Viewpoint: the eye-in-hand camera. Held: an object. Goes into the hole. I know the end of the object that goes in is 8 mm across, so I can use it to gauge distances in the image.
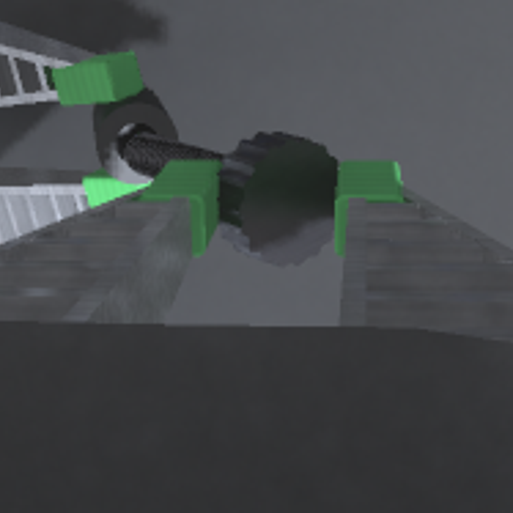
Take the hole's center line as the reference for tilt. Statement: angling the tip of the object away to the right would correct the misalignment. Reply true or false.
true

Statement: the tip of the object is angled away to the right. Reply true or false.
false

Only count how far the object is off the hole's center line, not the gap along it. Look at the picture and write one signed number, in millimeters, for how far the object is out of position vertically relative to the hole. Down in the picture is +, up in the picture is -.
-1.8 mm
